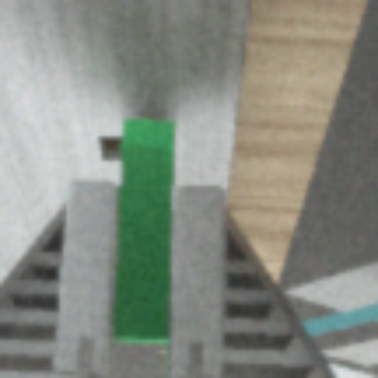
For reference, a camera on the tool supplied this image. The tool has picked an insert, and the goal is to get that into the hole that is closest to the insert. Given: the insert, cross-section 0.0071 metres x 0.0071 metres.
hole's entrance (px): x=126, y=149
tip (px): x=149, y=127
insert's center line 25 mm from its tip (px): x=142, y=310
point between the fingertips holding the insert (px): x=146, y=214
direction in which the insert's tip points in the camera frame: [0.03, -0.98, 0.19]
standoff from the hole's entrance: 2.3 mm
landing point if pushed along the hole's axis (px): x=149, y=113
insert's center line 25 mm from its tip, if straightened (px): x=141, y=303

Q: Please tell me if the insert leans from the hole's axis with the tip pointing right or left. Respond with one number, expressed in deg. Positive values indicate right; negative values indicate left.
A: -1

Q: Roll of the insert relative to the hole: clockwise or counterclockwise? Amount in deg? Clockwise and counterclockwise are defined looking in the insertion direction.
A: Unclear from this view: somewhere between 12° clockwise and 20° counterclockwise. A closer look or another angle would help.

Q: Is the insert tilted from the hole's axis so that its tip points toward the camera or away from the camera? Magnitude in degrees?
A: toward, 11°

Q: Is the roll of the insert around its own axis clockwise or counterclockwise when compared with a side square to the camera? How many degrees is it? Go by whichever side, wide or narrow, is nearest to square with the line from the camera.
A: Can't tell exactly from this view: somewhere between 7° clockwise and 25° counterclockwise. A closer look or another angle would help.

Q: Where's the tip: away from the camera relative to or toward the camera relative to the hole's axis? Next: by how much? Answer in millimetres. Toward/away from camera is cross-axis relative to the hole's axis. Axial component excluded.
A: toward, 11.0 mm

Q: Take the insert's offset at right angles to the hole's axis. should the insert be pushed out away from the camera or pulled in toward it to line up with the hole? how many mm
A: pushed out away from the camera, 11.0 mm
